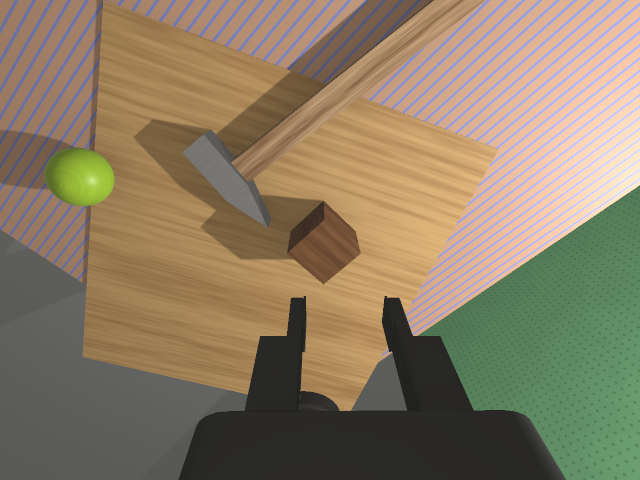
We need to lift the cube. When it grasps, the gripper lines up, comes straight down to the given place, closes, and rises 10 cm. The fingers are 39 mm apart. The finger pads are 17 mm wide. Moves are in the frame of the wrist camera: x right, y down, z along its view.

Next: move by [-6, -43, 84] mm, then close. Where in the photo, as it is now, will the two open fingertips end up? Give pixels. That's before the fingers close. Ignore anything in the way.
[302, 229] and [354, 229]

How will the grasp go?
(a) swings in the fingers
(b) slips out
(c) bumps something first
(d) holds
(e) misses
e

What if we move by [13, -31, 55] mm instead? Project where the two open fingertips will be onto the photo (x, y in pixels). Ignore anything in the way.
[328, 246] and [387, 246]

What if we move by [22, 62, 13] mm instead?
[348, 418] and [419, 417]

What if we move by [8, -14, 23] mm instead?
[321, 276] and [389, 276]

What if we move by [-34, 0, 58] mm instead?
[258, 292] and [316, 292]
